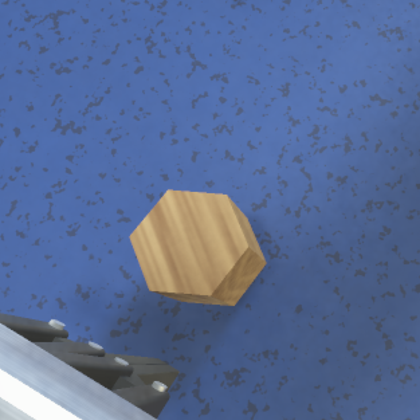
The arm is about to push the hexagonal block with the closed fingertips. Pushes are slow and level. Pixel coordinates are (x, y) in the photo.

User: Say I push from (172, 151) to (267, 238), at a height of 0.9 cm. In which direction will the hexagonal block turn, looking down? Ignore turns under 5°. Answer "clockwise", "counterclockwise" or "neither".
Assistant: clockwise
